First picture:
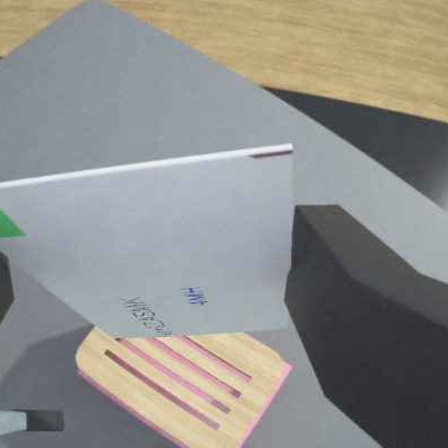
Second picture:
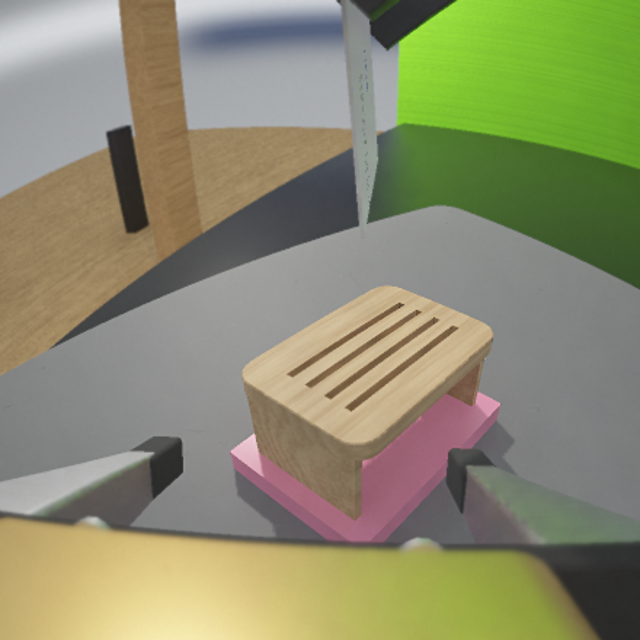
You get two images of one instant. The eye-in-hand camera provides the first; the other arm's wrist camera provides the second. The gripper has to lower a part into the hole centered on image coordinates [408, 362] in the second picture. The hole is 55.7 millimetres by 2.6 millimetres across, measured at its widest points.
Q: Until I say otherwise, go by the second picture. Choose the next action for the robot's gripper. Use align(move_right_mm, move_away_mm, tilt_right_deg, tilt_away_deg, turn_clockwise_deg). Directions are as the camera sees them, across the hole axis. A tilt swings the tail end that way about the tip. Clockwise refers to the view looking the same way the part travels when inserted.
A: align(13.3, -17.3, 4, 8, 35)
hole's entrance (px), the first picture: (159, 389)
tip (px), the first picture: (198, 333)
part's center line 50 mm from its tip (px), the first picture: (156, 272)
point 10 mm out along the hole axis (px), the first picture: (156, 387)
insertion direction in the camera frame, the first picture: [0.10, 0.50, 0.86]
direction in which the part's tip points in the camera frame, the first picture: [0.23, 0.54, 0.81]
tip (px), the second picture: (370, 193)
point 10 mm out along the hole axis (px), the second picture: (410, 335)
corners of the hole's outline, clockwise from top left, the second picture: (344, 407), (452, 325), (459, 328), (351, 411)
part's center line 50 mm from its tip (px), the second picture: (358, 20)
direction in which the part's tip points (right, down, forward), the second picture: [0.06, 0.60, 0.80]
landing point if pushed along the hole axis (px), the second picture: (368, 329)
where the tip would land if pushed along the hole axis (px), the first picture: (202, 355)

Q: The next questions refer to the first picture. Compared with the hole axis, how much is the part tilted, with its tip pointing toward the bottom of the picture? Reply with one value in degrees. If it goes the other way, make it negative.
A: 3.6
